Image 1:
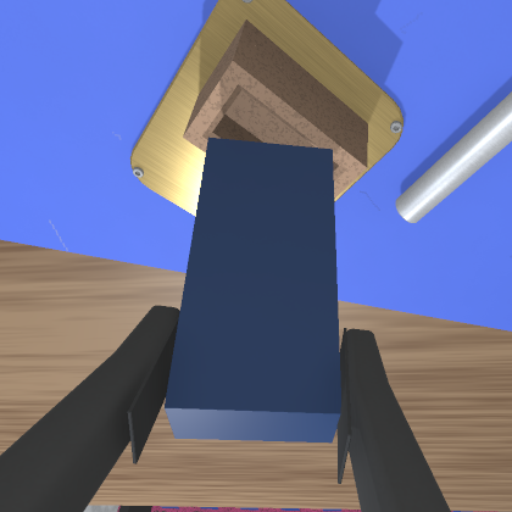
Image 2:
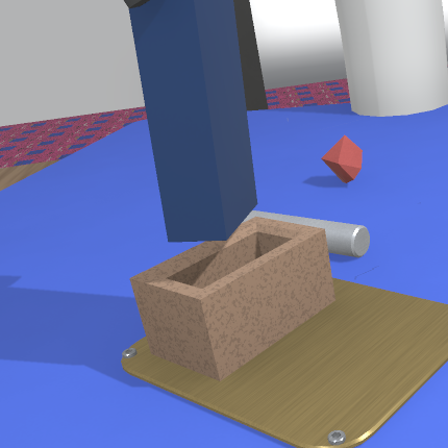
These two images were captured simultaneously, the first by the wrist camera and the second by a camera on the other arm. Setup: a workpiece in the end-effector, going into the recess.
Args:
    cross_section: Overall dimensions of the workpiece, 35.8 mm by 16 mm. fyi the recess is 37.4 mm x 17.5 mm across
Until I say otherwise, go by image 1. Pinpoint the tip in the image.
(270, 166)
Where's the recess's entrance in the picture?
(276, 152)
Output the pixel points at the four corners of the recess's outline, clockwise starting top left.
(240, 93), (338, 169), (306, 201), (211, 135)
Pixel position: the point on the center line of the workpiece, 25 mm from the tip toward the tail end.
(267, 225)
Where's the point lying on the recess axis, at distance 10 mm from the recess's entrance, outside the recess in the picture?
(272, 172)
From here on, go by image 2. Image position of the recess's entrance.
(231, 252)
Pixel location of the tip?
(216, 221)
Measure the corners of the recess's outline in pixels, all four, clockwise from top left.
(162, 272), (255, 225), (295, 233), (203, 284)
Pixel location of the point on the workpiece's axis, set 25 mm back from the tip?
(204, 135)
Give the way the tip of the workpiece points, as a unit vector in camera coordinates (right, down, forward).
[0.05, 0.94, 0.33]
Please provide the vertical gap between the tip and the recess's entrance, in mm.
10.3
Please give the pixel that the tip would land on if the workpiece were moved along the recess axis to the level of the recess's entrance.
(223, 253)
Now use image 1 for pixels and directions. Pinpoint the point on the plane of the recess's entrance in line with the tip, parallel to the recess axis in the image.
(274, 146)
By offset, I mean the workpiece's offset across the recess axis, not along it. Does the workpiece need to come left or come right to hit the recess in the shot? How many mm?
Right, 1.0 mm
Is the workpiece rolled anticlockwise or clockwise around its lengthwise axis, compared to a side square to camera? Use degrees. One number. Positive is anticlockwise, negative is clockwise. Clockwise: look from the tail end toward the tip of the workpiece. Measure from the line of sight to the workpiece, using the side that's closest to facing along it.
1.5
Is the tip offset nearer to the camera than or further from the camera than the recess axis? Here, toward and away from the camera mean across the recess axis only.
nearer
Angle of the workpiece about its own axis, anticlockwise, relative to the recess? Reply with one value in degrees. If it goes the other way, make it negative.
32.6
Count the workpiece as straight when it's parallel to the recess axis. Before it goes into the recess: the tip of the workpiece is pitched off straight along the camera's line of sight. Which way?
Toward the lens
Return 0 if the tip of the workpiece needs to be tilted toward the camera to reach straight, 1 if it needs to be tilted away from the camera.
1
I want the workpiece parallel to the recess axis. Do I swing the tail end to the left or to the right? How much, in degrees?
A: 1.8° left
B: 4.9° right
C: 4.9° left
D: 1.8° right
C
